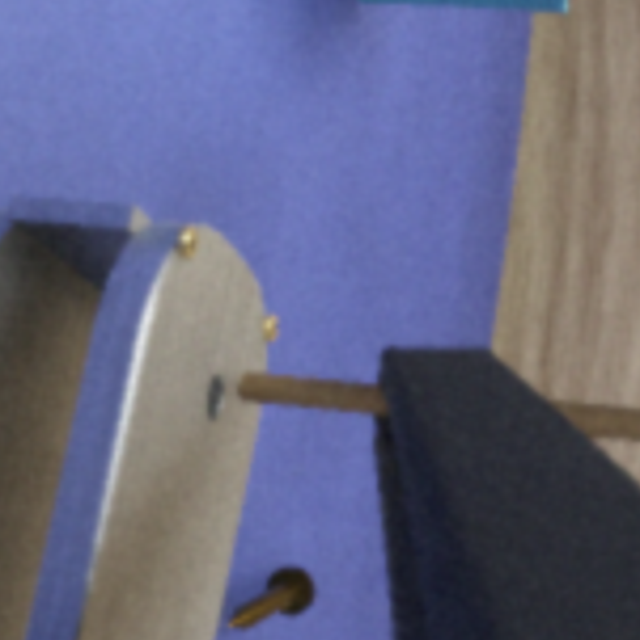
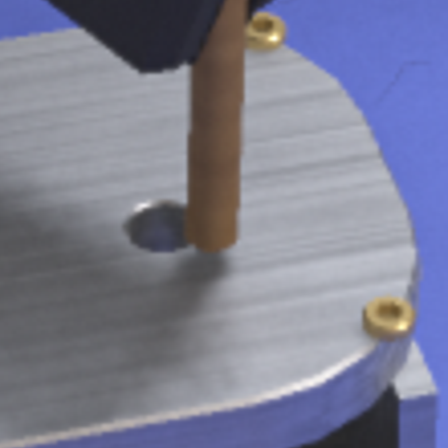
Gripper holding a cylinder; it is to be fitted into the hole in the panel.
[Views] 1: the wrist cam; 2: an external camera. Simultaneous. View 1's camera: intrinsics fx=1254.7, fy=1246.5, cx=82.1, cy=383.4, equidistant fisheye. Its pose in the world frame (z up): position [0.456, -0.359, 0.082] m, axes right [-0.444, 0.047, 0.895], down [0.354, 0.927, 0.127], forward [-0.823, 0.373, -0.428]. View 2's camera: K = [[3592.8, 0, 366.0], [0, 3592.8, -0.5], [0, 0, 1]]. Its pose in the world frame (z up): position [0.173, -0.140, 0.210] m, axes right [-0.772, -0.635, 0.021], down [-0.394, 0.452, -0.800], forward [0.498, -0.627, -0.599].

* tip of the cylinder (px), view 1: (241, 386)
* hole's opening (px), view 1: (215, 397)
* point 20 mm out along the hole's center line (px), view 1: (366, 418)
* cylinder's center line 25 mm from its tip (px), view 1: (428, 404)
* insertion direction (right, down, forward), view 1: [-0.89, -0.13, 0.43]
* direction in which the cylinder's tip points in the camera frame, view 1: [-0.90, -0.09, 0.43]
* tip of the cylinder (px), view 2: (211, 239)
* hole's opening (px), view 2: (163, 226)
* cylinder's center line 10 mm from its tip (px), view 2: (215, 136)
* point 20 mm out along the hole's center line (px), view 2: (160, 20)
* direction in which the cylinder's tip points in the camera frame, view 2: [-0.05, 0.81, 0.58]
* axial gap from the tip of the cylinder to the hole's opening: 2 mm
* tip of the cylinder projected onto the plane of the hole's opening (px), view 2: (211, 256)
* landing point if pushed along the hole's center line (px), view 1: (229, 384)
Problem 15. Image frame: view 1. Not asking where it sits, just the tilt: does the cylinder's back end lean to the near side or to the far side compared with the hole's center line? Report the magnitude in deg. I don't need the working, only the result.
0°
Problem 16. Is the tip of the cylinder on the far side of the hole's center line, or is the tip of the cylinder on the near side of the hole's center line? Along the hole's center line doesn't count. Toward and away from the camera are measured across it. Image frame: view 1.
far side
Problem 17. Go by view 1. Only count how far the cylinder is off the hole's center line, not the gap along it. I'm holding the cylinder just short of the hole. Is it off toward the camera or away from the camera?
It's off away from the camera.
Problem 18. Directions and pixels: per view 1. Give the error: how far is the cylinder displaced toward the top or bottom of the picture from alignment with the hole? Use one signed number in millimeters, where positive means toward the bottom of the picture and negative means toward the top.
-2 mm
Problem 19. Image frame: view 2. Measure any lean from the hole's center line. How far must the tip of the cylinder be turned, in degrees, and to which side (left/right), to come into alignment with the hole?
2 degrees, right
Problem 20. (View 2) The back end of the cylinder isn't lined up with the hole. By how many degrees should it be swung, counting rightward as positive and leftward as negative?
-2°
